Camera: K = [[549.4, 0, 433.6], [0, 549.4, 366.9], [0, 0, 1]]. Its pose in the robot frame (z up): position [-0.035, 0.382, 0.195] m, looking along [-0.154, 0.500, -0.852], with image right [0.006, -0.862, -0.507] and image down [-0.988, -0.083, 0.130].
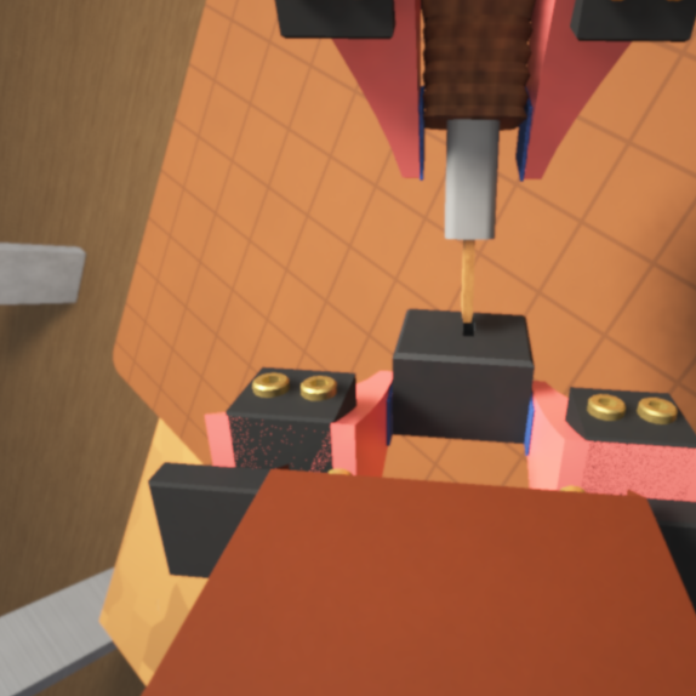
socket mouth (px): (468, 326)
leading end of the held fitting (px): (466, 318)
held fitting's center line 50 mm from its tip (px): (473, 75)
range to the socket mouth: 12.9 cm
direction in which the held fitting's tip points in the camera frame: [-0.01, 0.95, 0.31]
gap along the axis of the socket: 2.6 mm
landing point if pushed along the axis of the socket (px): (465, 328)

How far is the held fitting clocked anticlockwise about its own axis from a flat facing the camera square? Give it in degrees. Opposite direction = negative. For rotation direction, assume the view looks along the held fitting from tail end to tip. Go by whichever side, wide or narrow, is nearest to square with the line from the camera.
3

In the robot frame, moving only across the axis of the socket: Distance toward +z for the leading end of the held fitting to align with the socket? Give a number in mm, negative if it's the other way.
-1.6

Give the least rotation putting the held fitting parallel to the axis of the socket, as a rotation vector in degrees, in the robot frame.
[0, -9, -7]

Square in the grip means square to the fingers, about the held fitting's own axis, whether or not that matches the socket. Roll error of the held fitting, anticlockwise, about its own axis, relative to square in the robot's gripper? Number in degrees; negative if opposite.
0

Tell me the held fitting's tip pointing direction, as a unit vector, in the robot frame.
[-0.99, 0.08, -0.13]

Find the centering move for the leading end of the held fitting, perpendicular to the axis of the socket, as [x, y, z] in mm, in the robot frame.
[0.5, 0.0, -1.6]

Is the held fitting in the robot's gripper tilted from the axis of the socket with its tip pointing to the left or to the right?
right

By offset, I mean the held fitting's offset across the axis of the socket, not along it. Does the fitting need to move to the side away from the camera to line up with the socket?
Yes

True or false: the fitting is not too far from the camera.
True

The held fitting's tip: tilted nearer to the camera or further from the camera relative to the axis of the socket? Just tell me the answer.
nearer

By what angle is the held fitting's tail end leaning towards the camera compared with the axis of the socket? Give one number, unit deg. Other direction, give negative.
-11
